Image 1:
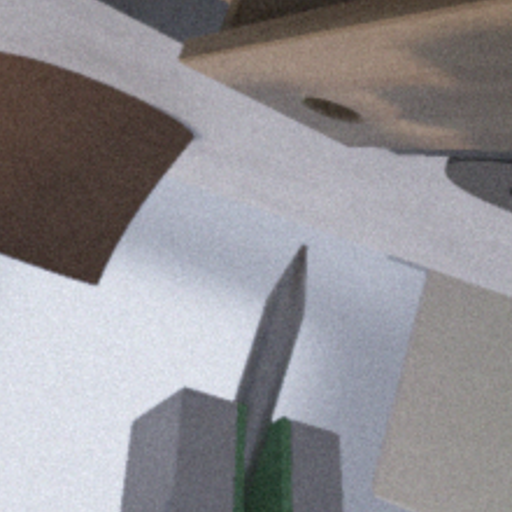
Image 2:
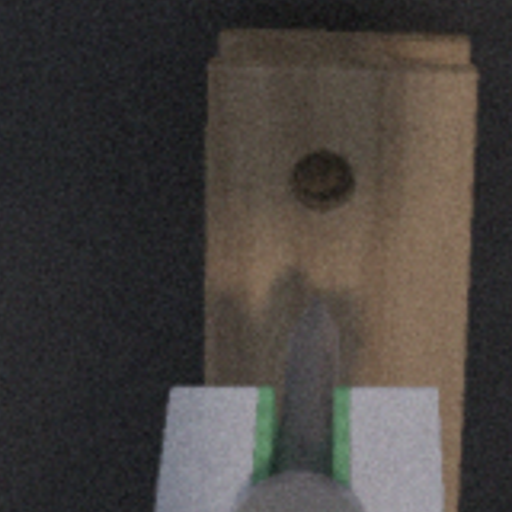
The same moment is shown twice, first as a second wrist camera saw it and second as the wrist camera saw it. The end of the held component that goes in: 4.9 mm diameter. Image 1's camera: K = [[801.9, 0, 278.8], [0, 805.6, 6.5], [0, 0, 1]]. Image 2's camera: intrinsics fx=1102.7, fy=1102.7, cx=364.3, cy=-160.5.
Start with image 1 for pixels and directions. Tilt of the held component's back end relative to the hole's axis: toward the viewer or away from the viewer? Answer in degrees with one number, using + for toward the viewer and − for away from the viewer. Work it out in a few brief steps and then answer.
Tip at [305, 244]
20 mm back along its center line: [250, 417]
If it were straight, that would be at [250, 417]
The difference has a component of 0.0 px toward the viewer
At about 1.07 px/mm, that's 0.0 / 1.07 = 0.0 mm
Its back end leans asin(0.0 / 20) = 0° that way
Final answer: 0

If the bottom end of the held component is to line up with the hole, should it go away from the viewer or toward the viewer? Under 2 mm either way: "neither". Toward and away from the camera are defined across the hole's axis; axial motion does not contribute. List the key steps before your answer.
Image 1: tip at [305, 244], hole at [332, 110]
Image 2: tip at [317, 297], hole at [322, 183]
Let g be the gap along the axis, d the offset away from image 1's camera, and s the offset to the right in image 1
s ≈ 1.9 mm
In image 1 it looks 16.5 mm out along the axis: 0.97 g + 0.25 d = 16.5
In image 2 it looks 11.3 mm out along the axis: 0.43 g - 0.73 d + 0.53 s = 11.3
Solving: g = 17.9 mm, d = -3.5 mm
Final answer: away

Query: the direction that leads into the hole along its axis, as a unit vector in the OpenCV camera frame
[0.32, -0.88, 0.34]

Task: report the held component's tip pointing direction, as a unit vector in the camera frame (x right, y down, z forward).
[0.32, -0.88, 0.34]

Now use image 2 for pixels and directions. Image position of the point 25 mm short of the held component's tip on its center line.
[304, 465]

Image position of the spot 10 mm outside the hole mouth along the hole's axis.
[318, 224]

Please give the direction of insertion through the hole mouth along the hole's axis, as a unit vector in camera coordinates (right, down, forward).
[0.00, -0.14, 0.99]

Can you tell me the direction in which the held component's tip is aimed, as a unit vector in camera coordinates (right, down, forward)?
[0.00, -0.14, 0.99]

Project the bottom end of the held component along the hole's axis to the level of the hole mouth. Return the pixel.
[324, 215]

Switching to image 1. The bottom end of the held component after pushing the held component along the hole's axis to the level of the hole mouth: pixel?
[348, 108]

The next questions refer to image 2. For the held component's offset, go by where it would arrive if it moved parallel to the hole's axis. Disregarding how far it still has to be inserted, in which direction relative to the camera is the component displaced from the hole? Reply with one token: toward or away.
away

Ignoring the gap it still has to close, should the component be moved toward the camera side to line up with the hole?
Yes
